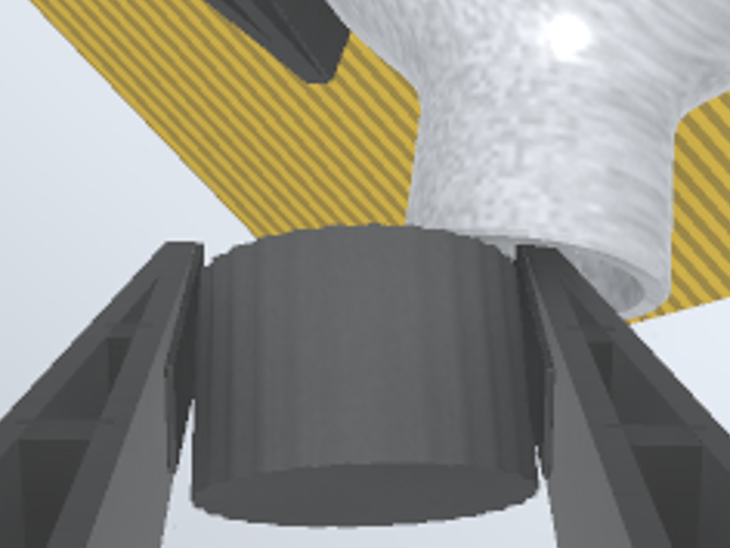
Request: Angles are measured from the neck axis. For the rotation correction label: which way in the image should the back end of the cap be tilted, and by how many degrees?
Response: Left, 11°
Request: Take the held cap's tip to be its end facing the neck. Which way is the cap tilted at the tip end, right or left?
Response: Left
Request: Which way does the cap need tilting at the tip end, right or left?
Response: Right
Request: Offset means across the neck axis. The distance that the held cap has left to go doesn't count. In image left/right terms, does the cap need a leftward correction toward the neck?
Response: No
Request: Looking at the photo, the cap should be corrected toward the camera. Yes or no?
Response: No
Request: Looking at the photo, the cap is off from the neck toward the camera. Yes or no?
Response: Yes
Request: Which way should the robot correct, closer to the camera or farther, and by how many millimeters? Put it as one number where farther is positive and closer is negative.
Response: +2 mm
